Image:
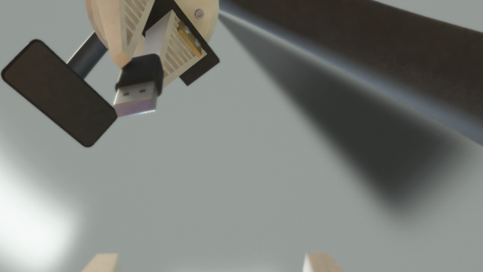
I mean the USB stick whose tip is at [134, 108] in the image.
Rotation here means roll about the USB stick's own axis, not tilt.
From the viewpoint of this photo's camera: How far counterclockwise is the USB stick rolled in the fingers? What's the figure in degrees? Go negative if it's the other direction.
-27
